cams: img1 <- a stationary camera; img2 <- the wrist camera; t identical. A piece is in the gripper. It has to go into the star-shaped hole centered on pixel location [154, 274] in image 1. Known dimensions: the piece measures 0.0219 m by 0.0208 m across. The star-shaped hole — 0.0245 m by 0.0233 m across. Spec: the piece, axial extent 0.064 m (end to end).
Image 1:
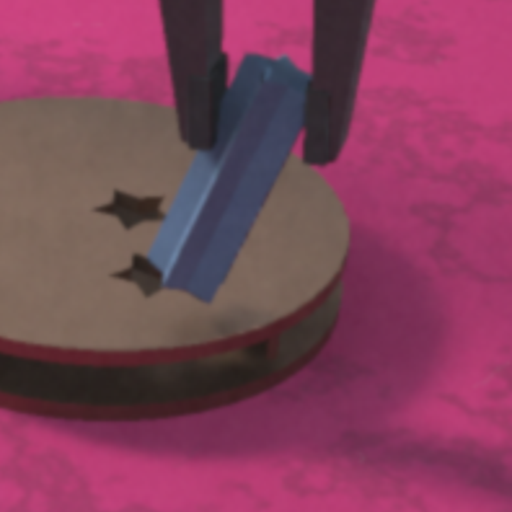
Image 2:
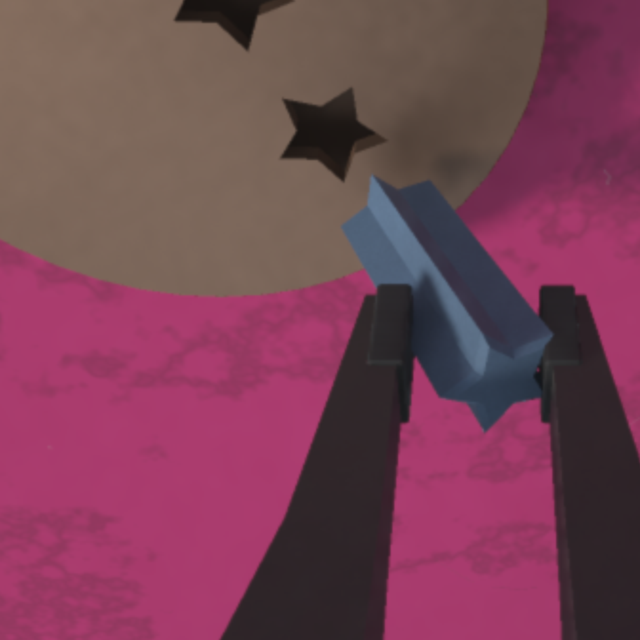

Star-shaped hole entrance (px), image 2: (329, 134)
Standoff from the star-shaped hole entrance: 9.2 mm
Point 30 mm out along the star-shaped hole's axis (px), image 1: (161, 176)
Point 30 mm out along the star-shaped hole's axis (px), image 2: (321, 215)
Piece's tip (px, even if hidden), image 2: (389, 212)
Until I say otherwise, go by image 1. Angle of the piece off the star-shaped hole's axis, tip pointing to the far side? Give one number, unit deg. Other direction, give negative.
-1.5
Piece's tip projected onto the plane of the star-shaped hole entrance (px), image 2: (389, 189)
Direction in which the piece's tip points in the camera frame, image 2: [-0.40, -0.50, 0.77]
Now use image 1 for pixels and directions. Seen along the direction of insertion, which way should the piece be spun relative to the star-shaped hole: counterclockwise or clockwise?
It should be spun counterclockwise.
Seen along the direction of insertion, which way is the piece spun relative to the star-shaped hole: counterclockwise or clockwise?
It's spun clockwise.
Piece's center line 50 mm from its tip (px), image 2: (474, 337)
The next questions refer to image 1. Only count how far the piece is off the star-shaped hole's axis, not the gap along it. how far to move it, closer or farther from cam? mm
farther, 17.5 mm
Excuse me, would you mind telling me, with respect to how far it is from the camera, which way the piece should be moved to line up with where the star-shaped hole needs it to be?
Farther from the camera
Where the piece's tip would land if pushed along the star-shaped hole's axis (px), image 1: (180, 310)
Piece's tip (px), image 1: (183, 280)
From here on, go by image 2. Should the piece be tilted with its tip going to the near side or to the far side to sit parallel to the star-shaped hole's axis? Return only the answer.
Near side
